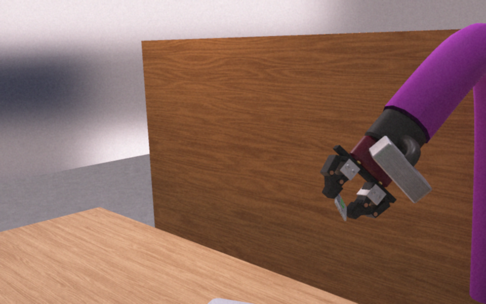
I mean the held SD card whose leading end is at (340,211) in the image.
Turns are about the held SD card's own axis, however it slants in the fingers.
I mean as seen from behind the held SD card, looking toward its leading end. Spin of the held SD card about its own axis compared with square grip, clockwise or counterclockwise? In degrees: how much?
Counterclockwise, 18°
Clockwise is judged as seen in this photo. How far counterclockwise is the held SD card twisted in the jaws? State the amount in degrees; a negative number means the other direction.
-18
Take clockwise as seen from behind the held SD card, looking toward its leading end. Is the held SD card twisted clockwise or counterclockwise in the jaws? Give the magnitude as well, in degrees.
Counterclockwise, 18°
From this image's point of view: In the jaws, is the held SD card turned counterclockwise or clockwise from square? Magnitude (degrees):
Clockwise, 18°
